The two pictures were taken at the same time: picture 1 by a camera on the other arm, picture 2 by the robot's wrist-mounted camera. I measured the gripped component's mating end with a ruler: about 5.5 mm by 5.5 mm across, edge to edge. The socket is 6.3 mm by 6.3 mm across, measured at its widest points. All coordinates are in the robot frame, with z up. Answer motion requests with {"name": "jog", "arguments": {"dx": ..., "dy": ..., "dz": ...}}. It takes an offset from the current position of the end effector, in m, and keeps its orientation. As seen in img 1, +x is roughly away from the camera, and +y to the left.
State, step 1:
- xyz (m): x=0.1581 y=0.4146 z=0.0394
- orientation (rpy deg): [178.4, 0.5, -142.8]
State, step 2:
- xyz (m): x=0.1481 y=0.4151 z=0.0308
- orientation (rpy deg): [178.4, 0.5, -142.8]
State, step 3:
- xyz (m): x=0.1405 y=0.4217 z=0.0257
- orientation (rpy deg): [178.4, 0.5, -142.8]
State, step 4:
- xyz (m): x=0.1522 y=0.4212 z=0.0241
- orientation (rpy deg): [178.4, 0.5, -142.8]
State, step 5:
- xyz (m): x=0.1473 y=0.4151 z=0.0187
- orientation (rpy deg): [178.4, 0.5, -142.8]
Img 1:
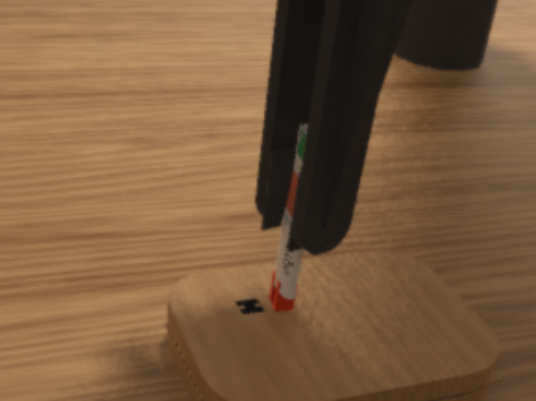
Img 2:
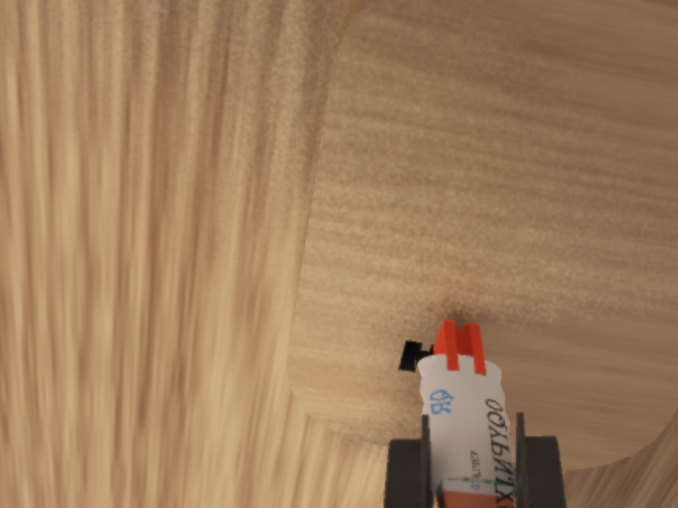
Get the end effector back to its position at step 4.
{"name": "jog", "arguments": {"dx": 0.0049, "dy": 0.0061, "dz": 0.0054}}
